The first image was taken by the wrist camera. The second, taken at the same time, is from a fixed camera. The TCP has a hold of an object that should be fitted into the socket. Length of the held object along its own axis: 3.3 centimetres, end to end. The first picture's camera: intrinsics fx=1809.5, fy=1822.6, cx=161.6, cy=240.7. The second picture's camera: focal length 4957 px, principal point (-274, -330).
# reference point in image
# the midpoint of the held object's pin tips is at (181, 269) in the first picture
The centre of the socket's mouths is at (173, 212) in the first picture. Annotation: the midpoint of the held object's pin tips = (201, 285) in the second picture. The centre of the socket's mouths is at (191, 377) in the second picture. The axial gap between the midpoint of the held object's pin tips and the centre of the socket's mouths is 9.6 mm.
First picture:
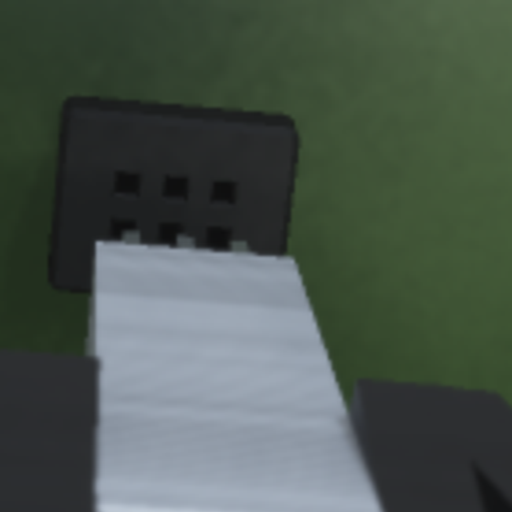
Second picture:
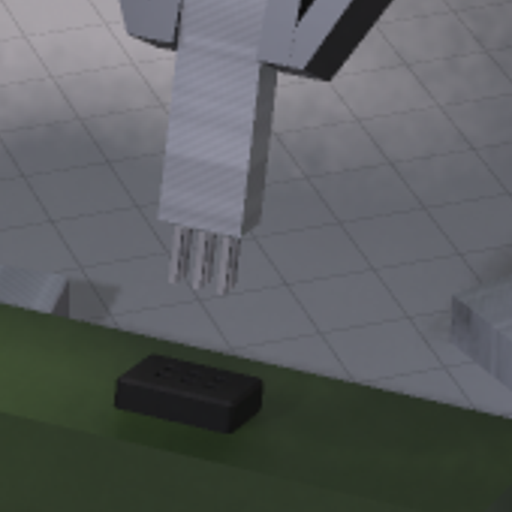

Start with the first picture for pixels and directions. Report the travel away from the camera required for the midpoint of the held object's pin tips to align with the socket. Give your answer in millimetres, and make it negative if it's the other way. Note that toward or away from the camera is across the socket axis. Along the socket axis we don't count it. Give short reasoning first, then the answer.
The first picture: tip at (181, 269), socket at (173, 212)
The second picture: tip at (201, 285), socket at (191, 377)
Let g be the gap along the axis, d the offset away from the first picture's camera, and s the offset to the right in the first picture
s ≈ 0.0 mm
In the first picture it looks 2.7 mm out along the axis: 0.28 g + 0.96 d = 2.7
In the second picture it looks 9.1 mm out along the axis: 0.95 g + 0.31 d + 0.02 s = 9.1
Solving: g = 9.6 mm, d = 0.0 mm
Answer: 0.0
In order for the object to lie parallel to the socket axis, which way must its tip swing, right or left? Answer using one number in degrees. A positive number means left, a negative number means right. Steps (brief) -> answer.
Tip at (181, 269)
20 mm back along its center line: (205, 437)
If it were straight, that would be at (206, 439)
The difference has a component of 0.0 px left
At about 27.18 px/mm, that's 0.0 / 27.18 = 0.0 mm
Its rear end leans asin(0.0 / 20) = 0° that way
Answer: 0
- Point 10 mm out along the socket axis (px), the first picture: (182, 272)
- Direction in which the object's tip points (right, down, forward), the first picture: [-0.04, -0.29, 0.96]
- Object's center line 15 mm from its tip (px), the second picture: (218, 139)
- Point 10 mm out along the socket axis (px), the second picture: (202, 281)
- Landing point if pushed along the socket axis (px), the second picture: (191, 377)
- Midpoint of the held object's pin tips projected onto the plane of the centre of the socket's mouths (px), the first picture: (172, 212)
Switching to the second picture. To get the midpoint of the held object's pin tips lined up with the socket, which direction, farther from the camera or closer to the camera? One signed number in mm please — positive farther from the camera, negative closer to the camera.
0.0
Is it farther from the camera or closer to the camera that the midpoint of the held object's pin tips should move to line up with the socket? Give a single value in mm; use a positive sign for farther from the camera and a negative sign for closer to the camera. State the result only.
0.0
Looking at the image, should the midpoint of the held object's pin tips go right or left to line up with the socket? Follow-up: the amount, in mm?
0.0 mm
